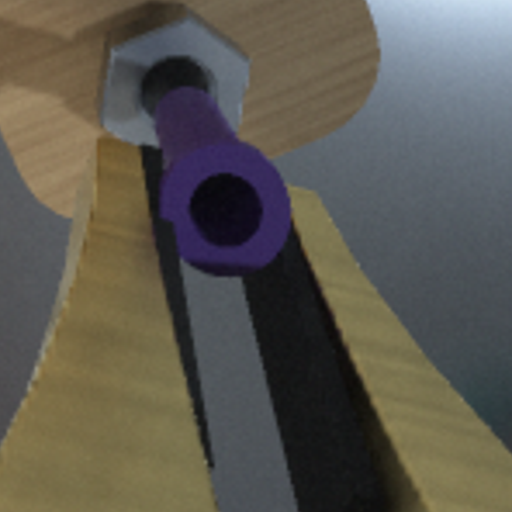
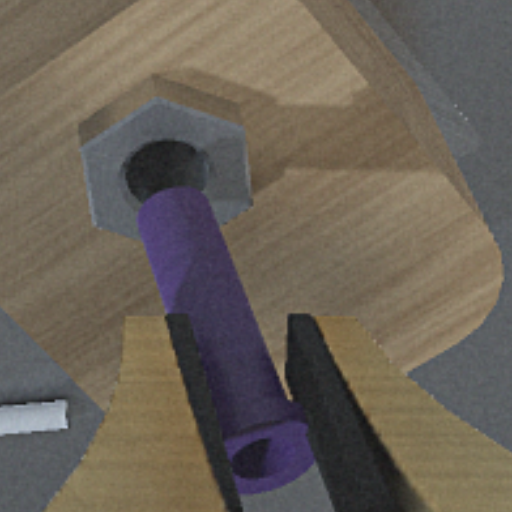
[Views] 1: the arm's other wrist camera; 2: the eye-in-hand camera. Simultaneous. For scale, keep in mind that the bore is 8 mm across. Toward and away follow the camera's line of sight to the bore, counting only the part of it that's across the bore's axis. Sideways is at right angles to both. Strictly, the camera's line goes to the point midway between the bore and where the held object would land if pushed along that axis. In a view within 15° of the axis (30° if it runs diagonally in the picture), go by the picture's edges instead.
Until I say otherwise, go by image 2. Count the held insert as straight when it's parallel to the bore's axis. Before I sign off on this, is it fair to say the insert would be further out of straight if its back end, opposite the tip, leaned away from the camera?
Yes

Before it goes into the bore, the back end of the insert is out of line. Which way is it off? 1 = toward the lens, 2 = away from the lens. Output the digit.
2

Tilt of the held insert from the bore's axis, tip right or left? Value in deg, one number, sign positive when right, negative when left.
-9

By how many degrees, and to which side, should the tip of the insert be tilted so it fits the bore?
9° to the right

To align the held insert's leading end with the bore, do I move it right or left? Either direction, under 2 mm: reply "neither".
neither
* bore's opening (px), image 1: [176, 94]
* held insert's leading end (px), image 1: [187, 121]
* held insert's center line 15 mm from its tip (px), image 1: [206, 165]
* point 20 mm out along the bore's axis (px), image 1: [225, 202]
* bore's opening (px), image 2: [167, 179]
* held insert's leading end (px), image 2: [173, 213]
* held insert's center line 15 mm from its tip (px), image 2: [221, 345]
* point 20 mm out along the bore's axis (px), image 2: [189, 315]
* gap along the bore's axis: 5.7 mm
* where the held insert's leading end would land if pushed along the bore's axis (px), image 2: [167, 178]
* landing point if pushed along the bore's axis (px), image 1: [176, 95]

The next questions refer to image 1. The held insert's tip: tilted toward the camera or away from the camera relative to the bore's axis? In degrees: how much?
away, 16 degrees

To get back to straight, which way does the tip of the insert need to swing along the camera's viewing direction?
Toward the camera
